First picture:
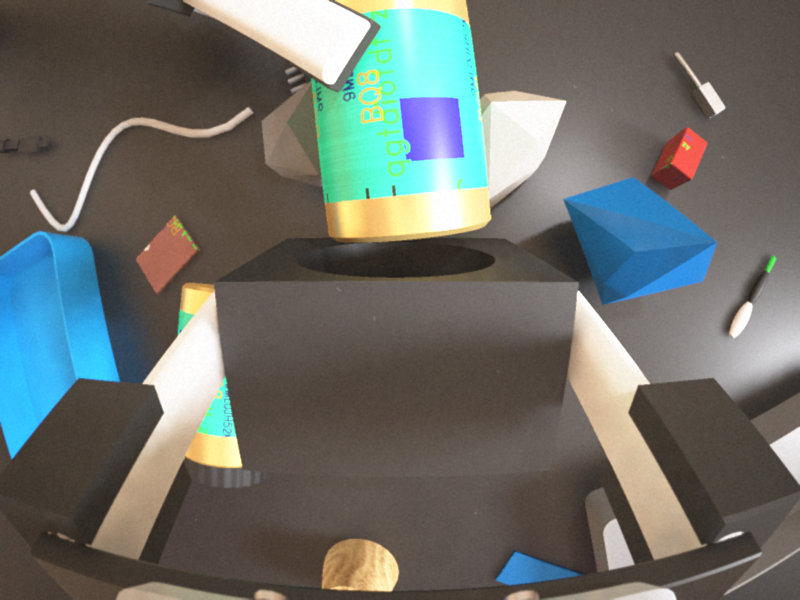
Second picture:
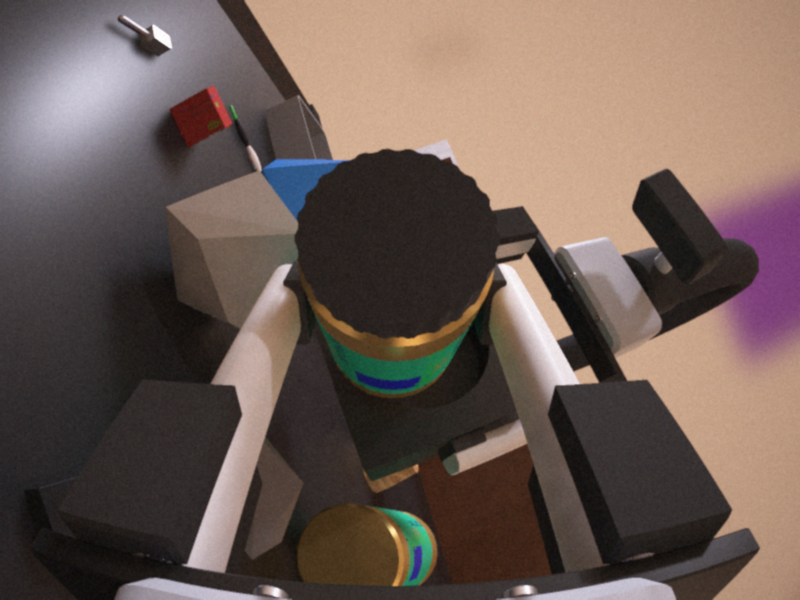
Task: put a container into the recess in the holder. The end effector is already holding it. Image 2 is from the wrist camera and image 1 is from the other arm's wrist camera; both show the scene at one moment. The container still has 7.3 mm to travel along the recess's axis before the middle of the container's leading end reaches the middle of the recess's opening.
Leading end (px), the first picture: x=410, y=230
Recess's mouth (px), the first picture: x=395, y=256
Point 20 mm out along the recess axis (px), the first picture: x=395, y=198
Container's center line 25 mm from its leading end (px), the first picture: x=403, y=164
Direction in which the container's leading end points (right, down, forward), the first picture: [0.10, 0.96, 0.25]
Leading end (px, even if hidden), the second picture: x=392, y=338
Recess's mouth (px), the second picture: x=423, y=343
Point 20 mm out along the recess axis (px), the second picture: x=426, y=327
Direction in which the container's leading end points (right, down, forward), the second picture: [-0.02, 0.37, 0.93]
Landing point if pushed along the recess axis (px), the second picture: x=392, y=343
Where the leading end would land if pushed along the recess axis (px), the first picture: x=410, y=249
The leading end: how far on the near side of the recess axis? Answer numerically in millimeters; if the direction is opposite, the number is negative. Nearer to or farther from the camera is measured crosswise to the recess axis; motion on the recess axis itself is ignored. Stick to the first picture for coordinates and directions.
-15
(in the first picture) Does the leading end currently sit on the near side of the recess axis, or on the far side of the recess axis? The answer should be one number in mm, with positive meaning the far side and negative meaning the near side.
+15
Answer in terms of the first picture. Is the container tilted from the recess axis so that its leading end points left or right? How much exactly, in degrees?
6° right
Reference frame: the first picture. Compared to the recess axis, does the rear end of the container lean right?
No
